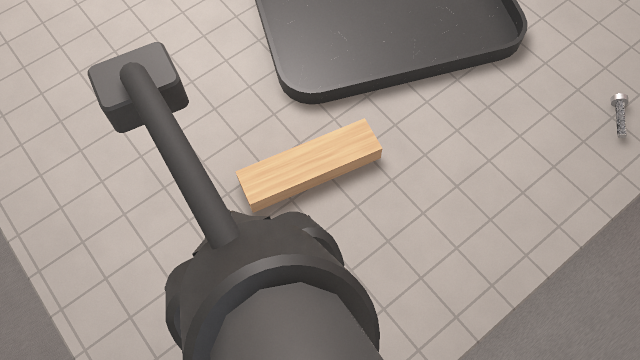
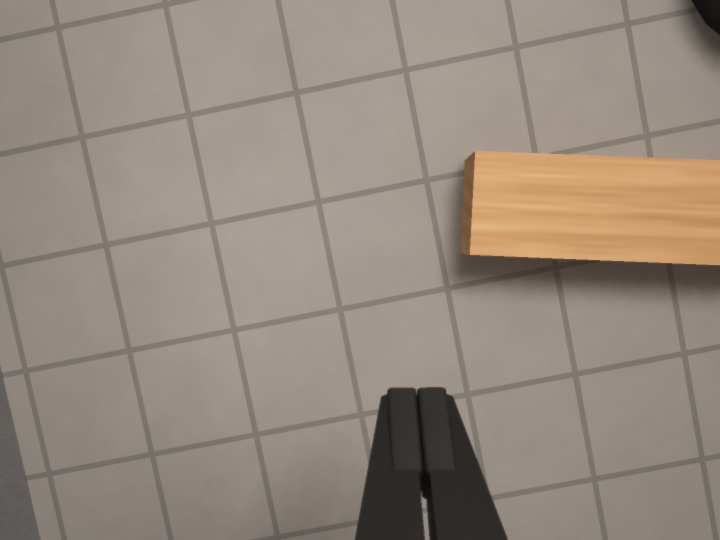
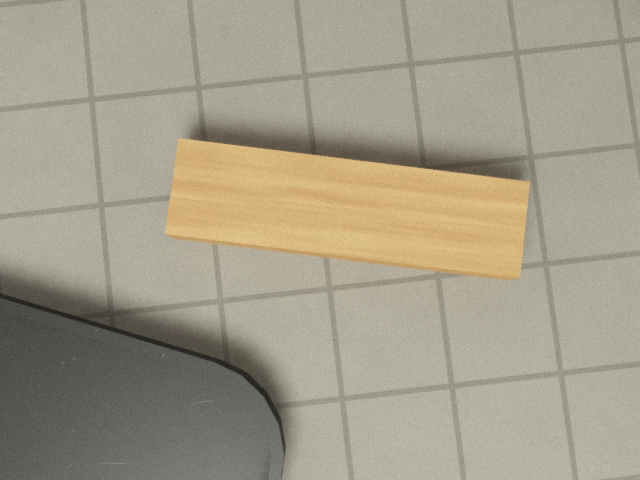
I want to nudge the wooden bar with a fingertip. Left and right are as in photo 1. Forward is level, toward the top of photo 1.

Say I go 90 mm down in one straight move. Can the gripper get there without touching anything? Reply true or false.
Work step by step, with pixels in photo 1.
Path of the gripper's tip: (224, 219) to (242, 255)
Height above the table: 86 mm to -4 mm
After 84 mm, a finger hits the table at (245, 258).
Answer: false
